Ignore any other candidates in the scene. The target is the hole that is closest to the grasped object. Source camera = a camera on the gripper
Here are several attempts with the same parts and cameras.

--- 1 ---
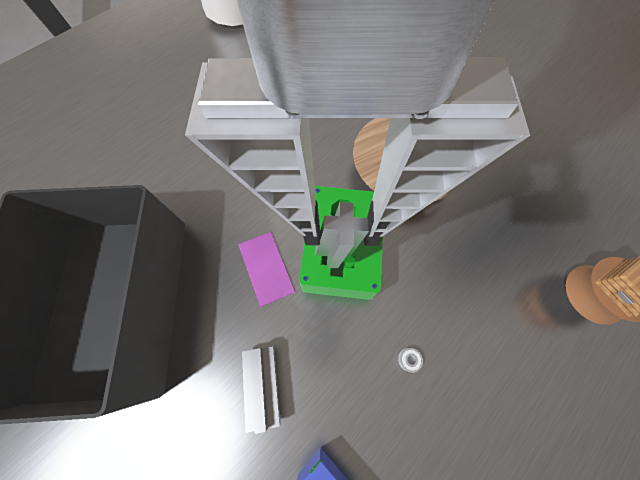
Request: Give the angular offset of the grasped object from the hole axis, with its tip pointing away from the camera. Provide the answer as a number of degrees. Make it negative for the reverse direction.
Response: 2
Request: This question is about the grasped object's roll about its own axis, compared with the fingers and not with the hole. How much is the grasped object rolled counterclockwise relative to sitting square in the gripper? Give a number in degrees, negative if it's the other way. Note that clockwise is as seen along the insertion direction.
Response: 0
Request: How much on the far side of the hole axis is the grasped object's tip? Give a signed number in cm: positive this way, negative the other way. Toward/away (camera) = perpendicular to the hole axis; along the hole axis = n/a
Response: -0.33
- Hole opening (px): (338, 259)
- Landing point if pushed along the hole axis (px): (331, 262)

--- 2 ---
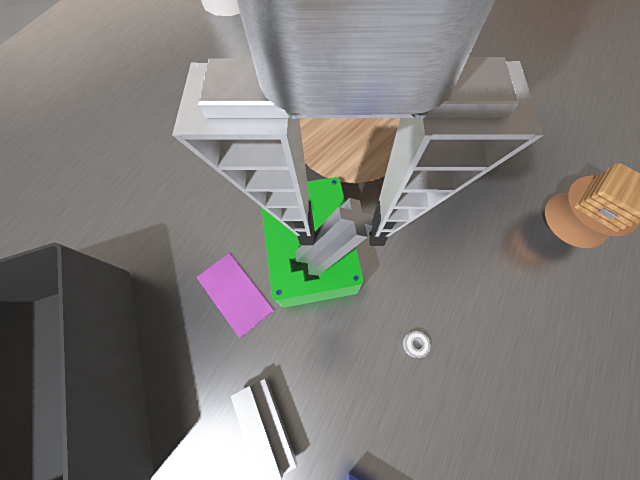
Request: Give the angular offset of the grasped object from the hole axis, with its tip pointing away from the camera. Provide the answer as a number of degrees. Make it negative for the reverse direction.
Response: -3
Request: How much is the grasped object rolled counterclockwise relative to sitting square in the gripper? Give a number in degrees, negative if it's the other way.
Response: 9
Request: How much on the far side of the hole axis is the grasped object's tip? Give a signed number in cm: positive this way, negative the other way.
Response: -0.12
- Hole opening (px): (309, 261)
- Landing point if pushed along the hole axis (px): (312, 262)

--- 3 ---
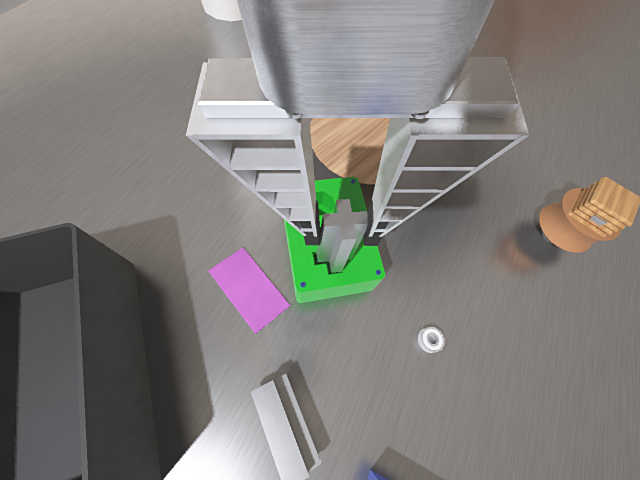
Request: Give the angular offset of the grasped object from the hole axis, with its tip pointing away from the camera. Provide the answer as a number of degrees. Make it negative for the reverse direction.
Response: 0
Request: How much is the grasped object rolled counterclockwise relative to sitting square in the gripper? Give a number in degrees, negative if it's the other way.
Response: 8
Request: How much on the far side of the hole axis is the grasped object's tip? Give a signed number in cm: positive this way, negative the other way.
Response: -0.21
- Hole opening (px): (332, 255)
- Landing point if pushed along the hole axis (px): (333, 258)

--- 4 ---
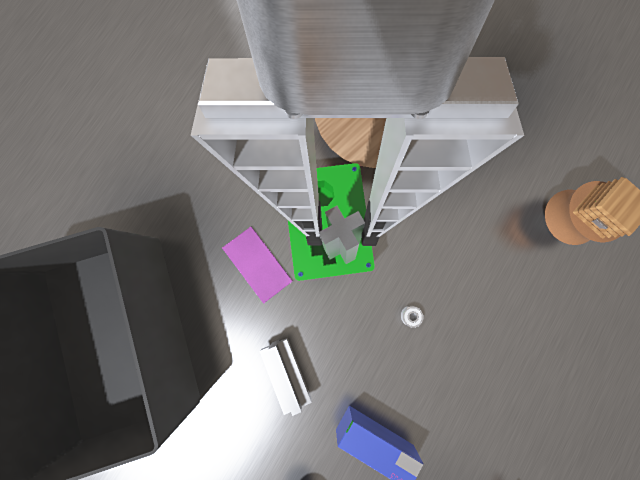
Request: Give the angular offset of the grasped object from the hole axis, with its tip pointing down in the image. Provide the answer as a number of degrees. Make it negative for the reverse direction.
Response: 7
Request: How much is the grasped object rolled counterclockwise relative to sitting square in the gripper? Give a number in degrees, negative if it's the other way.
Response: 29
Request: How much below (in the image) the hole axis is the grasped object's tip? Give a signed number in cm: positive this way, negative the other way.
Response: 0.16
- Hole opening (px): (328, 247)
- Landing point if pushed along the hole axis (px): (339, 249)

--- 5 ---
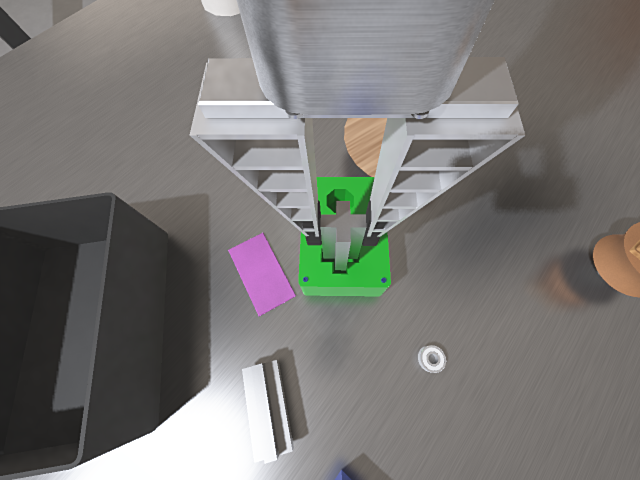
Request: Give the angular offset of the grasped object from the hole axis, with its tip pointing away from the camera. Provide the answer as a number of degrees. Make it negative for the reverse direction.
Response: 0
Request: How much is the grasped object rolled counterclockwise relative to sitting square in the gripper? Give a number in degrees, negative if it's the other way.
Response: 0
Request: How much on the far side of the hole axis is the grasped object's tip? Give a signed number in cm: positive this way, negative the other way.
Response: 0.00
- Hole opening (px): (340, 255)
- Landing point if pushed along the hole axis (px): (340, 255)

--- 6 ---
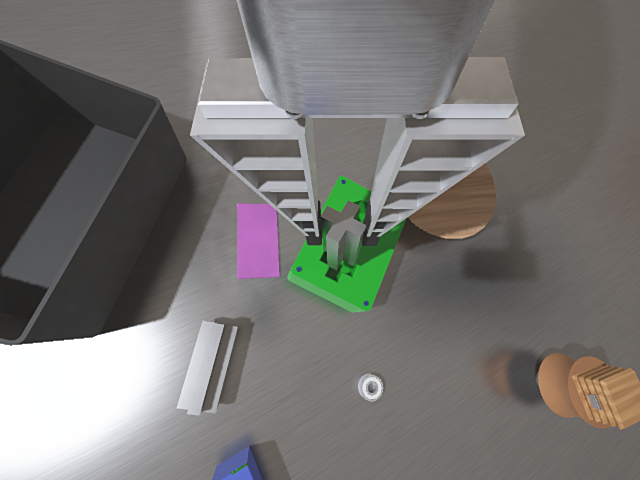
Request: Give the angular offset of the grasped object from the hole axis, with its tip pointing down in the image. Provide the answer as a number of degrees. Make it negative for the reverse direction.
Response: 6
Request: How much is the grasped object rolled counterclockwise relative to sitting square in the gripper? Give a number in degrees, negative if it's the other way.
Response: -29
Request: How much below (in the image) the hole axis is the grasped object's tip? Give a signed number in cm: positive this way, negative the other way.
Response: -0.50
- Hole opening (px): (339, 262)
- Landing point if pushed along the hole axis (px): (337, 256)

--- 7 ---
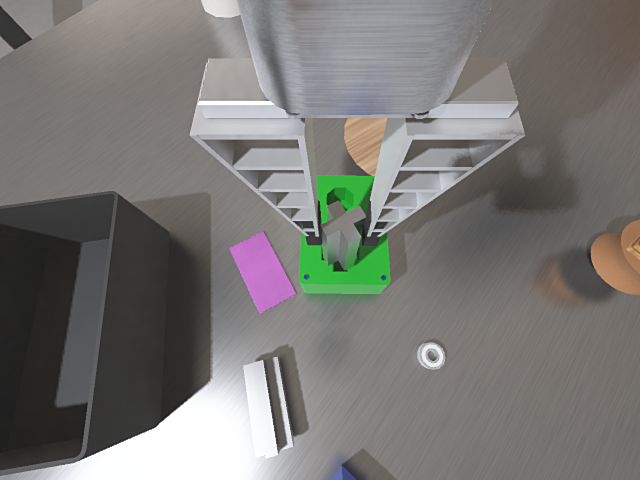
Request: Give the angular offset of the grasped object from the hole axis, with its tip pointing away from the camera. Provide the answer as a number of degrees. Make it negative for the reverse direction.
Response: 0
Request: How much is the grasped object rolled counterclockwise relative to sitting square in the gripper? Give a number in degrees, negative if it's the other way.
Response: 29
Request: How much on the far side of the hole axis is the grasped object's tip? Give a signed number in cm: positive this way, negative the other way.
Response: -0.23
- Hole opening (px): (340, 253)
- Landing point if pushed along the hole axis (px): (340, 255)

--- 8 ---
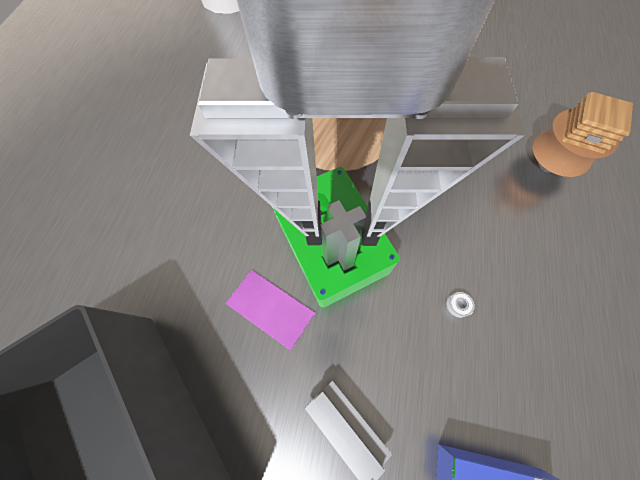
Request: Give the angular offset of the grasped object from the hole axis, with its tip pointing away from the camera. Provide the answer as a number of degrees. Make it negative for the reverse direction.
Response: 0
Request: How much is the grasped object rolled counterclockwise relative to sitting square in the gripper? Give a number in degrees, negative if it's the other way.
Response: 28
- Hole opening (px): (342, 253)
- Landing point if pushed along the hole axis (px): (340, 253)
